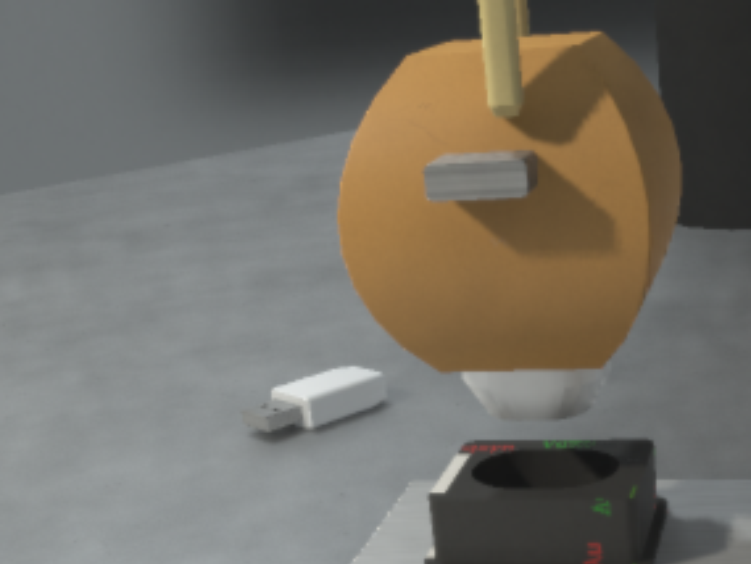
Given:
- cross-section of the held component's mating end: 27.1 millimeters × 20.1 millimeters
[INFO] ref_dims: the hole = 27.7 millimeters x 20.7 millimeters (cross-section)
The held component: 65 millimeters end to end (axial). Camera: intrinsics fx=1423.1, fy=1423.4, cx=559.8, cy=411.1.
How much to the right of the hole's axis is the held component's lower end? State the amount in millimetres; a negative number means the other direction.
-0.1

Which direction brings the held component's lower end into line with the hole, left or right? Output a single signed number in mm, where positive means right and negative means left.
0.1

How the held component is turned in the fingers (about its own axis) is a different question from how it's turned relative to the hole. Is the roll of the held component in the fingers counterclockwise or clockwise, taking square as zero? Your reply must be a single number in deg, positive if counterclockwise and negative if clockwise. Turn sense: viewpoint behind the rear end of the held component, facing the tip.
-9

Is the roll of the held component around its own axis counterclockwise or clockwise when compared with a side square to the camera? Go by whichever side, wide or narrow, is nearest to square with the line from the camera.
Clockwise

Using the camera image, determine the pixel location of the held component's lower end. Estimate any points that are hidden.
(539, 408)

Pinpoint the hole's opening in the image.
(545, 468)

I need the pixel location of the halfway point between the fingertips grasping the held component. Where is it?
(513, 98)

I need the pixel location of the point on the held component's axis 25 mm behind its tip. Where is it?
(528, 274)

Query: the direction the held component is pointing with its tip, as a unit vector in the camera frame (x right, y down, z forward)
[0.08, 0.94, 0.32]

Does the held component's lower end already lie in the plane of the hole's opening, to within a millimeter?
No

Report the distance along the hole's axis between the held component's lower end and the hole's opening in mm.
11.8 mm

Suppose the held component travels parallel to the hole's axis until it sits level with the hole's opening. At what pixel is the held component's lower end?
(544, 468)
